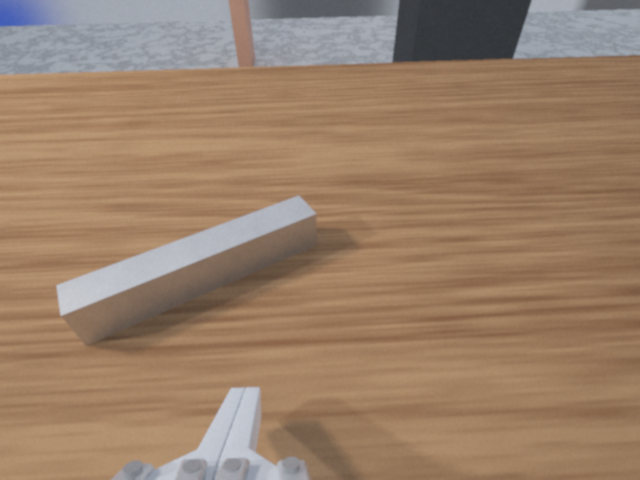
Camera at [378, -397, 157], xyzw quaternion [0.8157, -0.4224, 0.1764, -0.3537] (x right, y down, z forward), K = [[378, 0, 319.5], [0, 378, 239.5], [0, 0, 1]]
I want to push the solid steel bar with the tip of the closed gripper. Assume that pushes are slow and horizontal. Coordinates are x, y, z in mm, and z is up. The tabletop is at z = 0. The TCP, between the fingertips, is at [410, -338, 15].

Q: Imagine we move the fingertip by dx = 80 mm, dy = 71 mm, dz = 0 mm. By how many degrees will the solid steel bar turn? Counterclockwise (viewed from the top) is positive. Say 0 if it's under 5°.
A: 23

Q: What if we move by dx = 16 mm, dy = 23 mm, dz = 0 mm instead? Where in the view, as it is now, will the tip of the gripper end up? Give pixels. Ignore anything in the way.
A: [233, 340]

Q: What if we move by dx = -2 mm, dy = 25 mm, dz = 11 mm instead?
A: [191, 356]

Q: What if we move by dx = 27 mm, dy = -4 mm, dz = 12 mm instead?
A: [298, 339]

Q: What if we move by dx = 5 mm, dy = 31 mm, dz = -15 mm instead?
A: [208, 368]
